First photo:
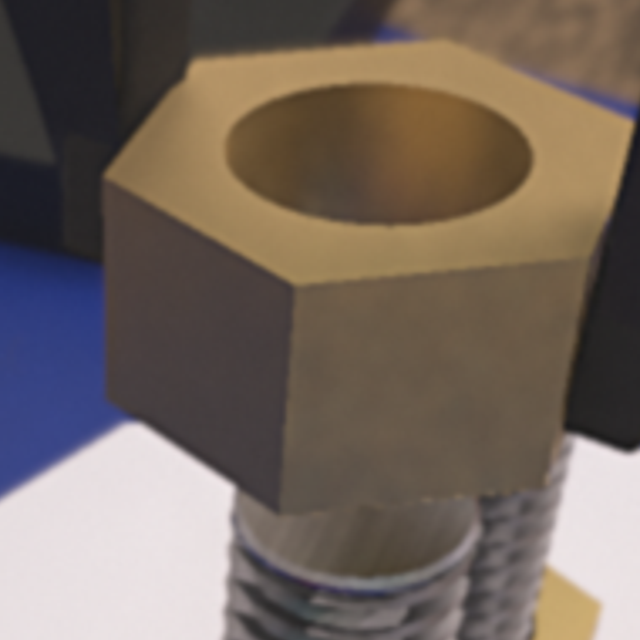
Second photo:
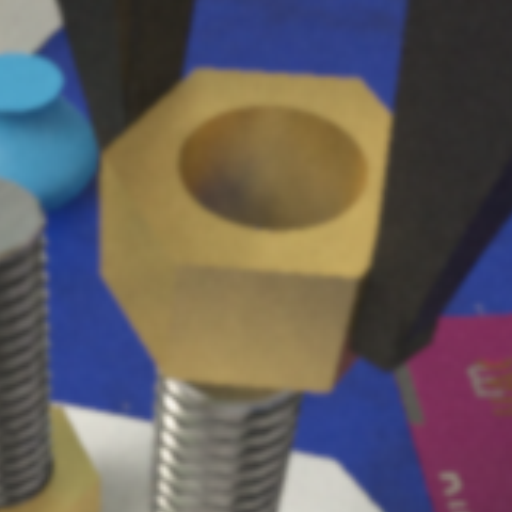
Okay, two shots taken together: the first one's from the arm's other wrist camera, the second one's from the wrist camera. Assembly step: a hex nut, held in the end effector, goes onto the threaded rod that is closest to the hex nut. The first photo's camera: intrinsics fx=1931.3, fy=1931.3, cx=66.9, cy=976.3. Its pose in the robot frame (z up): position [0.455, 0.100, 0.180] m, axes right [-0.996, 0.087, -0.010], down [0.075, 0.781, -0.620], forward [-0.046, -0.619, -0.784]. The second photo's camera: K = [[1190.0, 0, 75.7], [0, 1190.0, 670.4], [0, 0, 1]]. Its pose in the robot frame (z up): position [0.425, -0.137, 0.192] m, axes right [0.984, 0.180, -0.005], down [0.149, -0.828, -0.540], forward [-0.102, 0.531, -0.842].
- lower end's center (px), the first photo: (354, 379)
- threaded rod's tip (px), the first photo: (356, 501)
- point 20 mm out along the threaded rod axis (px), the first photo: (387, 266)
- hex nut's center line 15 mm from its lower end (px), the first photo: (374, 180)
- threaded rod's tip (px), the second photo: (235, 350)
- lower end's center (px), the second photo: (253, 287)
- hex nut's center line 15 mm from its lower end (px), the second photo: (270, 181)
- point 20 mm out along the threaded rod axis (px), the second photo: (253, 216)
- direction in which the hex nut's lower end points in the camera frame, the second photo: [0.01, 0.49, 0.87]
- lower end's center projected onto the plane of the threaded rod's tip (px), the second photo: (243, 355)
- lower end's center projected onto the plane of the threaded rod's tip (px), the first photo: (339, 497)
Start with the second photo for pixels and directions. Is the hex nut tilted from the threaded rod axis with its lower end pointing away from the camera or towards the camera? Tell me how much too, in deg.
away, 3°
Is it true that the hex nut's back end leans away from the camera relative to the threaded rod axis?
no
